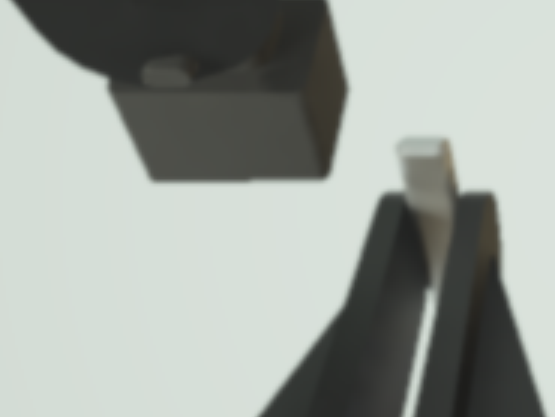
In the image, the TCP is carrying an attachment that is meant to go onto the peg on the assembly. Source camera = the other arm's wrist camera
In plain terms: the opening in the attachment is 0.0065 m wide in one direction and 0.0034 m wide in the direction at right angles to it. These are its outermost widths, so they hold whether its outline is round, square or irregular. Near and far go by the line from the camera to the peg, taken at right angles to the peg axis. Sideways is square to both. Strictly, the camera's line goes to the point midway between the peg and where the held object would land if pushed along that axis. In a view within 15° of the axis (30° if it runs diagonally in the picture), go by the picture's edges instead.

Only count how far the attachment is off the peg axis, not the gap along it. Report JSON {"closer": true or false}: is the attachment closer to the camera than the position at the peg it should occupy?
{"closer": true}
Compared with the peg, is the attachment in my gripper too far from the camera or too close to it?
It's too close to the camera.
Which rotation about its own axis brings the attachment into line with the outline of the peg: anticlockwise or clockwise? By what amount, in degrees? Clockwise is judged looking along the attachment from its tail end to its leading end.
0 degrees
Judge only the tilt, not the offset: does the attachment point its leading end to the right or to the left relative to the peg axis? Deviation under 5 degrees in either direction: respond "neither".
neither
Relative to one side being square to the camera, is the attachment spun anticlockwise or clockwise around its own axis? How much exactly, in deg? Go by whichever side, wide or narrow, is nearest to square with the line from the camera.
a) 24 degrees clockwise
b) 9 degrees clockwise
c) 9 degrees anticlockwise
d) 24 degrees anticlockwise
a
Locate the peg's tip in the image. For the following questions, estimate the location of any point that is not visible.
(421, 141)
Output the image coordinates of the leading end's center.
(254, 132)
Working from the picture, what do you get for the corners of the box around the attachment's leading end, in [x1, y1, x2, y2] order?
[146, 85, 351, 184]
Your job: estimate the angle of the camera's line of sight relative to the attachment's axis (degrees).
48 degrees
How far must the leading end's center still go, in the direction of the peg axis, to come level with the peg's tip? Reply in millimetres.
8 mm
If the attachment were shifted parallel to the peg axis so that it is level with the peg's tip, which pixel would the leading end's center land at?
(274, 186)
